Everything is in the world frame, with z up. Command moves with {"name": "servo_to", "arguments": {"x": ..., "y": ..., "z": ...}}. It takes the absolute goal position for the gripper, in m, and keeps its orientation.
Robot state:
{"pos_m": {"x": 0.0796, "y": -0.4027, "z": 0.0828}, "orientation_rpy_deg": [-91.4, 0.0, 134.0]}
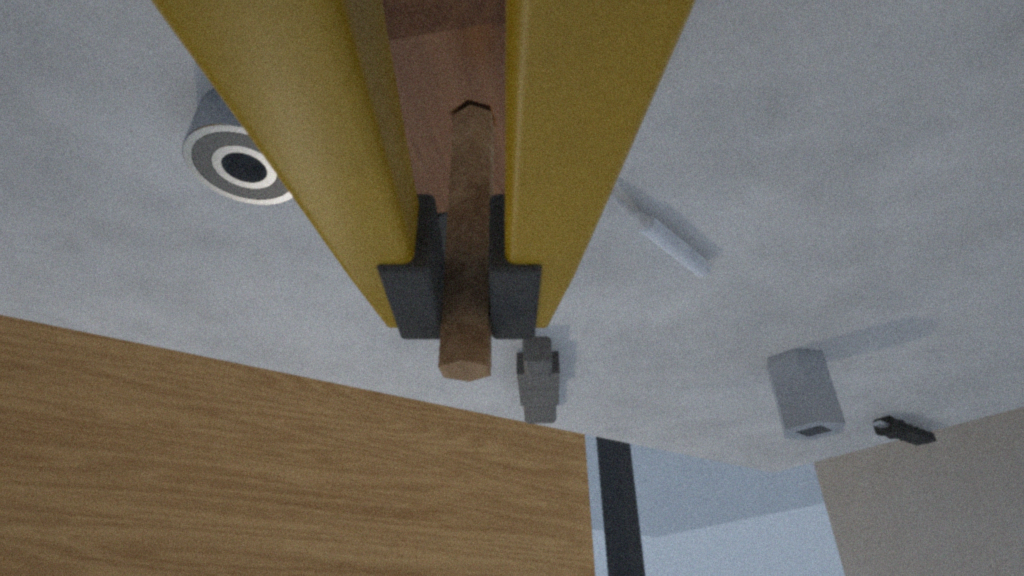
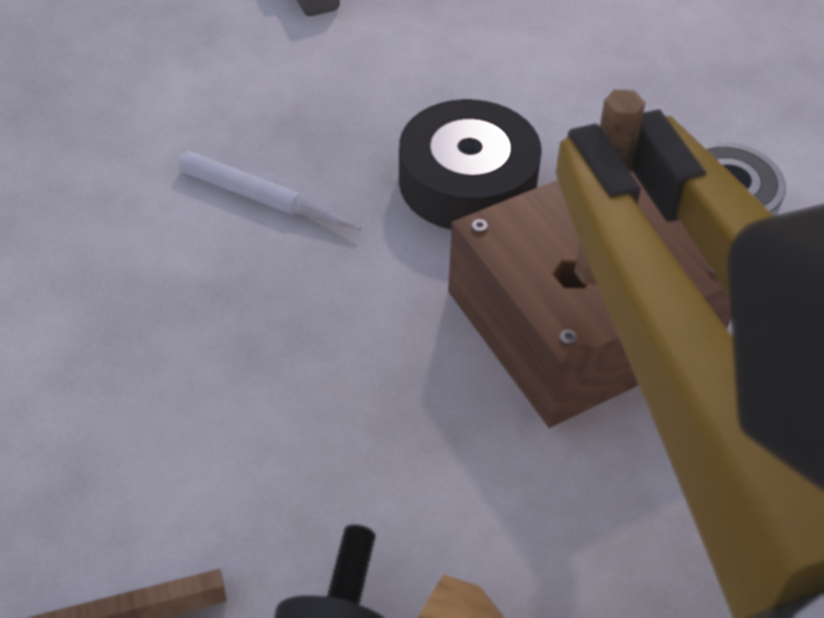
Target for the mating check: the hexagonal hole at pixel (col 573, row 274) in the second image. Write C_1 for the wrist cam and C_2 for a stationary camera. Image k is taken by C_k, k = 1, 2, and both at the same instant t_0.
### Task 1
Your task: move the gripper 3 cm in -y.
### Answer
{"name": "servo_to", "arguments": {"x": 0.0796, "y": -0.4327, "z": 0.0828}}
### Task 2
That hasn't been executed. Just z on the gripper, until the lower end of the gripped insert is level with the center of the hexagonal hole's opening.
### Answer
{"name": "servo_to", "arguments": {"x": 0.0796, "y": -0.4027, "z": 0.0706}}
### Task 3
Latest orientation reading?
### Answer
[-91.4, 0.0, 134.0]
